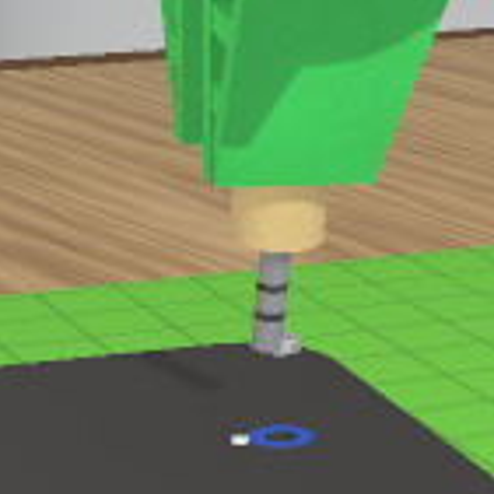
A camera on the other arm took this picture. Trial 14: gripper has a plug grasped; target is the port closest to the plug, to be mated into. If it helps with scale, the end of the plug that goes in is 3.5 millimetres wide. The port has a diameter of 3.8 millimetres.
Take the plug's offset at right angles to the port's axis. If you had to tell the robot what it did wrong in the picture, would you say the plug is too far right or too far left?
I'd say it's too far left.
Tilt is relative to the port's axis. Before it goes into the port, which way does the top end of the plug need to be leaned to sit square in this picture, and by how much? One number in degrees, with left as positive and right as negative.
3°
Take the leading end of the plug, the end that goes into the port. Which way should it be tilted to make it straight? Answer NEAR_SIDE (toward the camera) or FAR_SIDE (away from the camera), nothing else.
NEAR_SIDE
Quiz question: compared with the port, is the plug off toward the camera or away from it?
Away from it
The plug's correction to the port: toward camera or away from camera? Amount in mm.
Toward camera, 7.6 mm.
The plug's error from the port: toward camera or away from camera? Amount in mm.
Away from camera, 7.6 mm.
